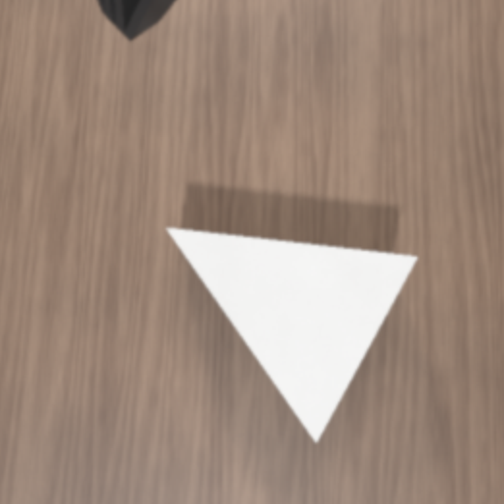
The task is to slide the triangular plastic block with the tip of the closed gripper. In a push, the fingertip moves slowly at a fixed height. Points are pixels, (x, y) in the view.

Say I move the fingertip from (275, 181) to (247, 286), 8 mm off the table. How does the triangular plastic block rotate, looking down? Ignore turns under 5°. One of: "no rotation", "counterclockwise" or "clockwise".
counterclockwise
